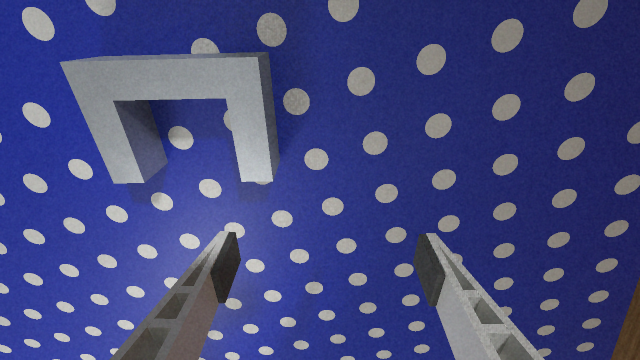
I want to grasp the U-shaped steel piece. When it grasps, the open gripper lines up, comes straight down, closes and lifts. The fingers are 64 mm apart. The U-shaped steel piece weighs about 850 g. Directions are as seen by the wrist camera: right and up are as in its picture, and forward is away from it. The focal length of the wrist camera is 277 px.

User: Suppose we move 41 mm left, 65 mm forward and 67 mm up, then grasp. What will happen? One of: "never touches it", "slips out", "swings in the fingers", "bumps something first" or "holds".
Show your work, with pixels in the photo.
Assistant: Open fingertips: [202, 108] and [308, 108]
Their height above the table: 9 mm
Way in: clear.
The fingers overlap it by 20 mm from their tips.
Width at the pads: 19 mm
Once gripped, the pads press on it head-on.
Weight: about 850 g
Center of mass: [185, 107], 40 mm horizontally from the middle of where it's gripped
The pads can hold that.
Answer: holds

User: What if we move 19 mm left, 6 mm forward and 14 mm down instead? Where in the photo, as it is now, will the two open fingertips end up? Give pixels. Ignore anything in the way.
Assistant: [194, 279] and [360, 281]

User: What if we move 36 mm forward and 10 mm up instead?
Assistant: [260, 207] and [390, 209]

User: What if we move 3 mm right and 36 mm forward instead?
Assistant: [265, 228] and [395, 229]
